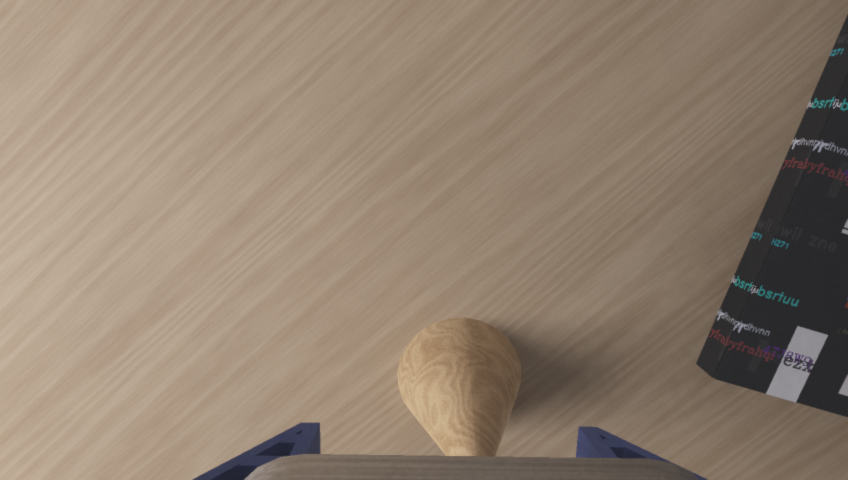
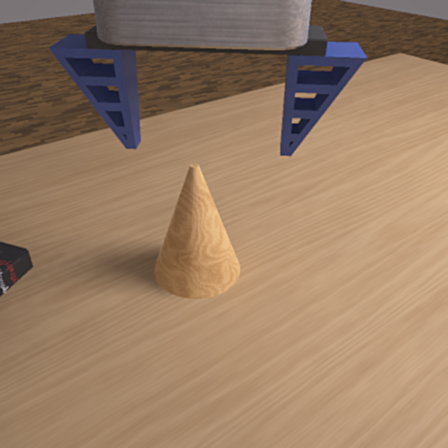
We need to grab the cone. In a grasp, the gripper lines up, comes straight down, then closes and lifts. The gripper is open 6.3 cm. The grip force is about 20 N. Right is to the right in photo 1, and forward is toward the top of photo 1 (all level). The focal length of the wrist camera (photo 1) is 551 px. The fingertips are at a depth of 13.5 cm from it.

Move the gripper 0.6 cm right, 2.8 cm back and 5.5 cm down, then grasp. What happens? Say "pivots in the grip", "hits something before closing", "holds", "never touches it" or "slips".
holds

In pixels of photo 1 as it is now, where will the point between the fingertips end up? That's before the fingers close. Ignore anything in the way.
(455, 424)
